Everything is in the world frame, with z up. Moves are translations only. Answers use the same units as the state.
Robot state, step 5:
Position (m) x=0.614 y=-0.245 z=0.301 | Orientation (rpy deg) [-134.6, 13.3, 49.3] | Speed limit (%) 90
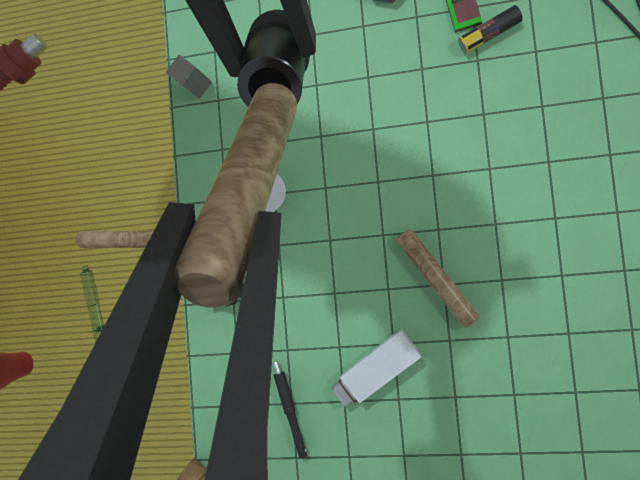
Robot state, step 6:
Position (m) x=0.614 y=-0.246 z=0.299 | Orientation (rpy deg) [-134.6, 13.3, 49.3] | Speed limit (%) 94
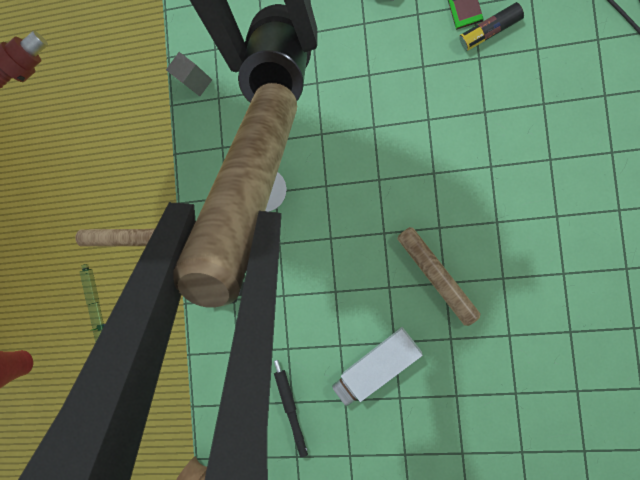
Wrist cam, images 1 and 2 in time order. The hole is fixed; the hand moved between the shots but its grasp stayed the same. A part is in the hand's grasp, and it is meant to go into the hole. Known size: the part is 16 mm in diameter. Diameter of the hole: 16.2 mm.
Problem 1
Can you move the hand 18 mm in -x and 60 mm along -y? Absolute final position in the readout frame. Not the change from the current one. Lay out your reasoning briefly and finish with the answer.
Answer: Now at x=0.614 y=-0.246 z=0.299
Move by x=-0.018 y=-0.060 z=0.000
x: 0.614 - 0.018 = 0.596
y: -0.246 - 0.060 = -0.306
z: 0.299 + 0.000 = 0.299
Final answer: x=0.596 y=-0.306 z=0.299

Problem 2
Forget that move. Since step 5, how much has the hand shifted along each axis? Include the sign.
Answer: x=0.000 y=-0.001 z=-0.002
